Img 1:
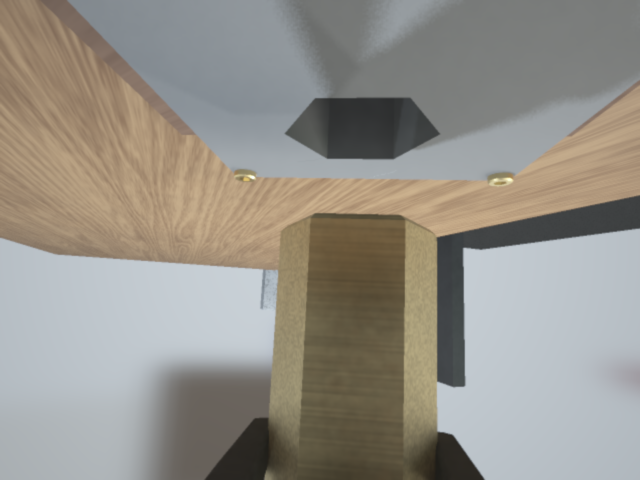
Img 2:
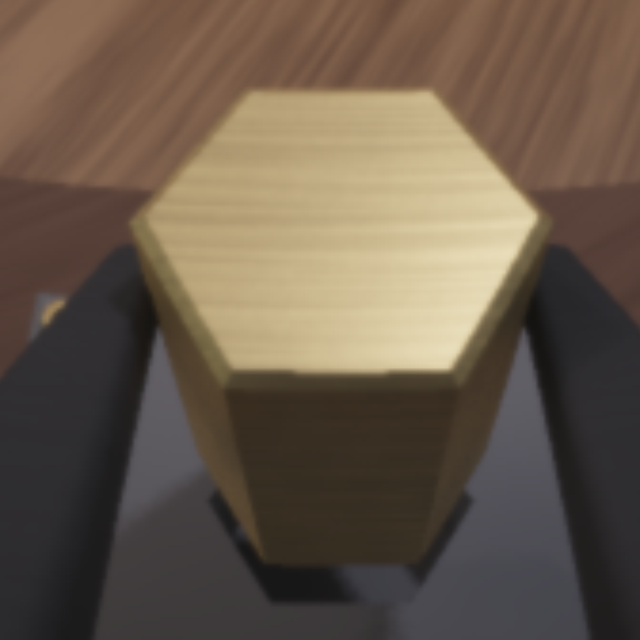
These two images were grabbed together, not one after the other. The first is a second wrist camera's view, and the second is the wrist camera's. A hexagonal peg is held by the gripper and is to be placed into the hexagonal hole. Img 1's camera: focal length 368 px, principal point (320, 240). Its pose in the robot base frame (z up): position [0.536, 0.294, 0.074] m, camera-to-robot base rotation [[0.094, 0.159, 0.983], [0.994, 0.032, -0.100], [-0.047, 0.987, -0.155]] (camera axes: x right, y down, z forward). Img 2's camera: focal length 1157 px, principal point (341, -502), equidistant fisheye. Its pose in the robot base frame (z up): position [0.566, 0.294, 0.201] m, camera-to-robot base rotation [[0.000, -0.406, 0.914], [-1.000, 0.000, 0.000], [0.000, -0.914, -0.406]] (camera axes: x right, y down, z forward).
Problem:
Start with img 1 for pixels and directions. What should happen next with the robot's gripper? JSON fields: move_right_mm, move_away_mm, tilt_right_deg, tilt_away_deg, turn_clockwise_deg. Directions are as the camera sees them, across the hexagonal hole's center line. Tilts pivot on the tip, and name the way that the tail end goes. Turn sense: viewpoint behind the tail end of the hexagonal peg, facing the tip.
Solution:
{"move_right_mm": 0.1, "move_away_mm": 0.2, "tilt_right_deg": 0, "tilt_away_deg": 0, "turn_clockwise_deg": 0}
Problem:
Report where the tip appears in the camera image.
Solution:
(357, 227)
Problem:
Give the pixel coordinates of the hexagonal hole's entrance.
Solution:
(360, 134)
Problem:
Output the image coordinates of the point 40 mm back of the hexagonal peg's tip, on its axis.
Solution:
(350, 428)
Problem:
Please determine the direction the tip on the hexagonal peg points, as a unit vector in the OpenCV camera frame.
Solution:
[0.05, -0.99, 0.15]
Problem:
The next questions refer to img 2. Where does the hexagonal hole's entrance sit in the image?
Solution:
(340, 504)
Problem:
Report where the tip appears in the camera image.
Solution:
(341, 460)
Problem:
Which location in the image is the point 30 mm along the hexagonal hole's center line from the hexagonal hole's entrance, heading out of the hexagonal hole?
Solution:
(340, 435)
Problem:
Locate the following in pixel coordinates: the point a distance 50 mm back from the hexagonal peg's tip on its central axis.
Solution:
(341, 282)
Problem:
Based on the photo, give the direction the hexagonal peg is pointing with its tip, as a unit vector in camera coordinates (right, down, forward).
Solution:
[0.00, 0.91, 0.41]
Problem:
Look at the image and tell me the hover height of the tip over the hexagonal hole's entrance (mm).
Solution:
21.2 mm
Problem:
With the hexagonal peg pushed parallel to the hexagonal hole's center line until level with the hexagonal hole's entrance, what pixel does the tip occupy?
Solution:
(341, 505)
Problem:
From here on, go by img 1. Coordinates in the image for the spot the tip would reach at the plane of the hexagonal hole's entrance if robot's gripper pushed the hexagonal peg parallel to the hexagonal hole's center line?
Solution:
(360, 133)
